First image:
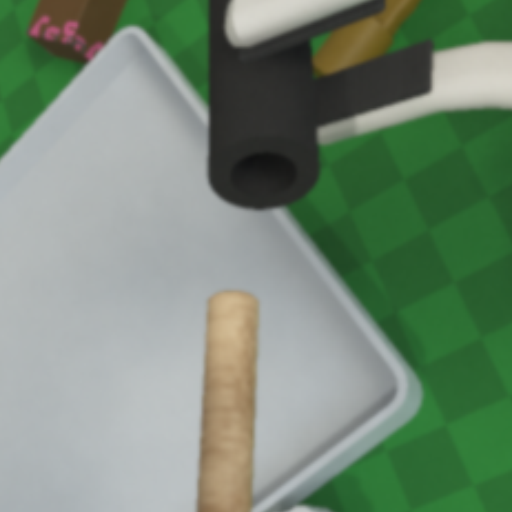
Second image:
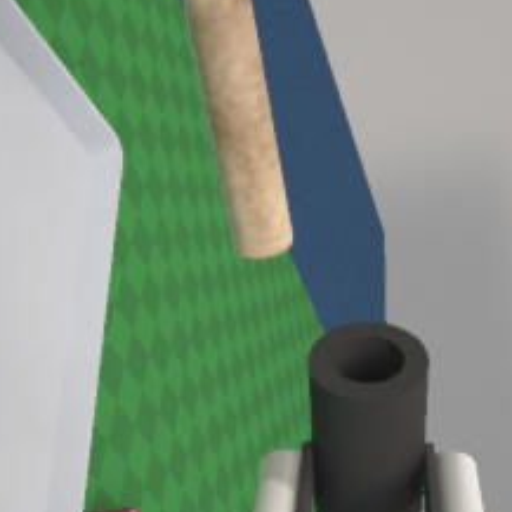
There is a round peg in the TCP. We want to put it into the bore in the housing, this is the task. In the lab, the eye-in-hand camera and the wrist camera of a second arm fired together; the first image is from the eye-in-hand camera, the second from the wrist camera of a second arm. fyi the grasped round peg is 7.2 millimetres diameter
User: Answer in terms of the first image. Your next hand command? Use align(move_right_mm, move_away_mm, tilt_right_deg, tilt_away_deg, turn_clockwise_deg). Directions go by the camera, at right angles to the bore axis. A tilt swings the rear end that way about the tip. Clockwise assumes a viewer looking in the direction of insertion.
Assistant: align(4.2, -16.9, 3, -10, 0)
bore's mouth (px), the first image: [263, 175]
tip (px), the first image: [233, 298]
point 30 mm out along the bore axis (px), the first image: [270, 393]
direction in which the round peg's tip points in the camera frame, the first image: [0.07, -0.96, 0.25]
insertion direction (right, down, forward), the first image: [0.03, -0.90, 0.43]
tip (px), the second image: [264, 248]
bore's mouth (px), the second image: [368, 359]
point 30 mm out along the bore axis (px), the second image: [369, 119]
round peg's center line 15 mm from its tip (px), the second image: [242, 131]
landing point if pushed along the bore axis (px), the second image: [267, 295]
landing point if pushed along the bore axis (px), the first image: [233, 255]
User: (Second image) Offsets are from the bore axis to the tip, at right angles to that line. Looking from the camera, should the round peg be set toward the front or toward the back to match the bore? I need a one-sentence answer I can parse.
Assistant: It should be set toward the front.
